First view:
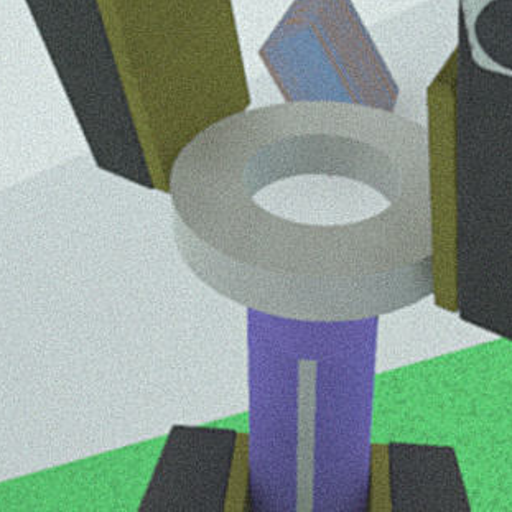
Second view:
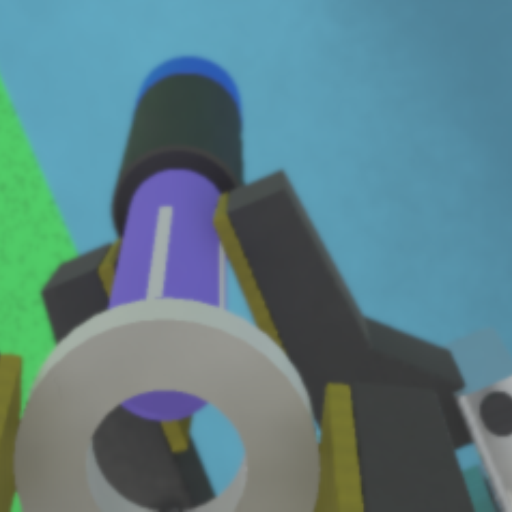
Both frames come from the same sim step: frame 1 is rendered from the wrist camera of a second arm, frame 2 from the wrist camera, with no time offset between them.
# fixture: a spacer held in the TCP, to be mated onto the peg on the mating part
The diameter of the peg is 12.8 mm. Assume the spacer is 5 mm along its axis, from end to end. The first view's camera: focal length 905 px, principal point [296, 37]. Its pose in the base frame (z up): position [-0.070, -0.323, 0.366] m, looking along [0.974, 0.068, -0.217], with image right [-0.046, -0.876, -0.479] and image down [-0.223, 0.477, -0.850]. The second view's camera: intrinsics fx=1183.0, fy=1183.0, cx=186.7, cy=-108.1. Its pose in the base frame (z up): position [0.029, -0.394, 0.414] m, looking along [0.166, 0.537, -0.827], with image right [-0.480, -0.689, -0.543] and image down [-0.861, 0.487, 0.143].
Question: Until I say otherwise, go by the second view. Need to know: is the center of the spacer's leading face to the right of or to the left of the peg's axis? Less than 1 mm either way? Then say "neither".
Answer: right
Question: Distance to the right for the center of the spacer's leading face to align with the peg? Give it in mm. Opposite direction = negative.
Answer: -1
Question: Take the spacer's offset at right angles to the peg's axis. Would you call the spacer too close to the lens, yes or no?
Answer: No
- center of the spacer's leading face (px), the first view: [320, 218]
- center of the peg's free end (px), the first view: [313, 297]
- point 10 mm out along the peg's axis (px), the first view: [314, 213]
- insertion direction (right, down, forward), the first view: [-0.01, 0.89, 0.45]
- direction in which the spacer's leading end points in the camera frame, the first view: [-0.02, 0.90, 0.43]
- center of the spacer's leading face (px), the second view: [168, 438]
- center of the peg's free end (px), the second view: [162, 367]
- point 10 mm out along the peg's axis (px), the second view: [156, 422]
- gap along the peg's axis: 11 mm
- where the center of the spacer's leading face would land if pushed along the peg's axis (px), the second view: [173, 378]
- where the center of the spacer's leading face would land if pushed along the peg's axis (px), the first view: [318, 309]
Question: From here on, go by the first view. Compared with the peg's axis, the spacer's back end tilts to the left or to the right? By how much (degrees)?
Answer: right, 1°
